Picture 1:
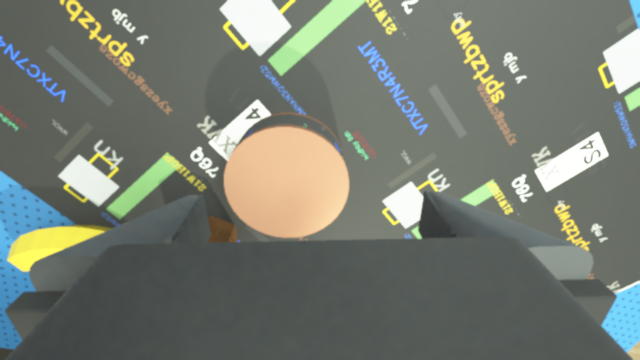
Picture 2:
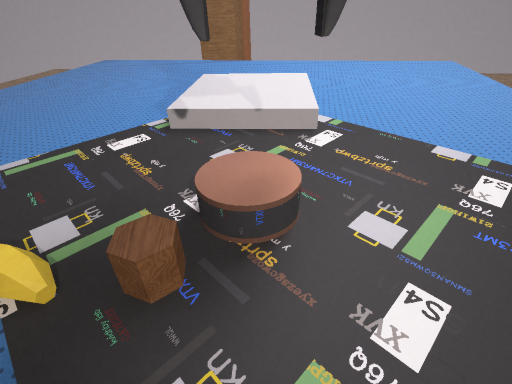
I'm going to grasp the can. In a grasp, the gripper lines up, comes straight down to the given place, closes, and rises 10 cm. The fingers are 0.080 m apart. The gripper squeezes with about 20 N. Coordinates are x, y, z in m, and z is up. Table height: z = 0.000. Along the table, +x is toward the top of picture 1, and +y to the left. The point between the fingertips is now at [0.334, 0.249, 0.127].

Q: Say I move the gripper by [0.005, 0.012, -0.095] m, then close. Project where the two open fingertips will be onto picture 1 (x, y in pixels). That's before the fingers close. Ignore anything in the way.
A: [230, 126] and [357, 125]

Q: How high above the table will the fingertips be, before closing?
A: 0.032 m

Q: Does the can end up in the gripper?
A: No.
